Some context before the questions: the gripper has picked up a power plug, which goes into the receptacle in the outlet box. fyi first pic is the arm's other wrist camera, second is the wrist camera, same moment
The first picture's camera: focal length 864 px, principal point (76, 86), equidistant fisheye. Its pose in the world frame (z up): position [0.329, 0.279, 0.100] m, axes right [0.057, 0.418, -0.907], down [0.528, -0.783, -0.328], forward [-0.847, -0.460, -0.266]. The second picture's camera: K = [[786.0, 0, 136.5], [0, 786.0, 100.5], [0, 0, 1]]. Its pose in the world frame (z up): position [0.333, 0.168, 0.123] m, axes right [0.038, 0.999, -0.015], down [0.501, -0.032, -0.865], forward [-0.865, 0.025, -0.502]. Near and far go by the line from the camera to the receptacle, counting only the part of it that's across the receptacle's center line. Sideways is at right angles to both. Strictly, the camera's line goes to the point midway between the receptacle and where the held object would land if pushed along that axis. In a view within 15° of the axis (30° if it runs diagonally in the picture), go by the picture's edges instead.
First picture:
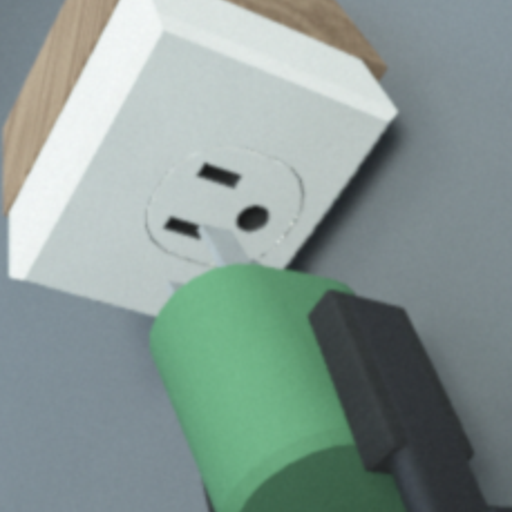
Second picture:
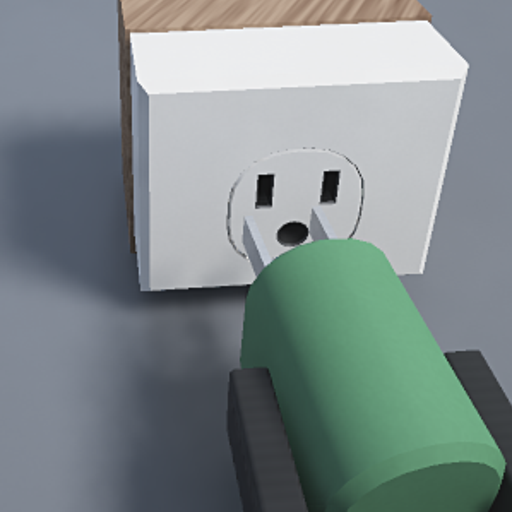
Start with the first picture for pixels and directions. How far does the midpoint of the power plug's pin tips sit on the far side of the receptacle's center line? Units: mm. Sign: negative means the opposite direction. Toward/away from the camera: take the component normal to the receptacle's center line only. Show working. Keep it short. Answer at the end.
The first picture: tip at (221, 262), receptacle at (226, 210)
The second picture: tip at (277, 242), receptacle at (295, 210)
Let g be the gap along the axis, d the offset away from the first picture's camera, and s the offset to the right in the first picture
s ≈ -3.7 mm
In the first picture it looks 8.6 mm out along the axis: 0.65 g + 0.76 d + 0.01 s = 8.6
In the second picture it looks -5.1 mm across the axis (right is positive): -0.93 d + 0.38 s = -5.1
Solving: g = 8.6 mm, d = 4.0 mm
Final answer: 4.0
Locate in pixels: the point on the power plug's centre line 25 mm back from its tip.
(275, 358)
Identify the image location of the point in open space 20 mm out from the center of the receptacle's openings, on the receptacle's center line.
(251, 284)
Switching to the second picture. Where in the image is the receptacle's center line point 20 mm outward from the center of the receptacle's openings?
(323, 282)
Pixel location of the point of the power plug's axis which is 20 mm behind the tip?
(316, 329)
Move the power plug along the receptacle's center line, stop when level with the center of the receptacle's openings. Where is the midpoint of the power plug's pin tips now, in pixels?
(267, 213)
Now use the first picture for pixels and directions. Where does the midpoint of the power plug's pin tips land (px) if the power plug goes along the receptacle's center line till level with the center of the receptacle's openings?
(212, 232)
